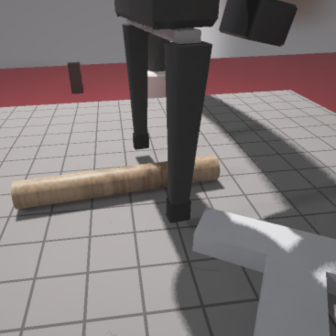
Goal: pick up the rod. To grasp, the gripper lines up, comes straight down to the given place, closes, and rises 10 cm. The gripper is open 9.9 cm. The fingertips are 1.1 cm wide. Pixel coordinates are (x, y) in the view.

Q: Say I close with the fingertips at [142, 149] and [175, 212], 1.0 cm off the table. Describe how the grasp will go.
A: It's held firmly, and lifts cleanly.
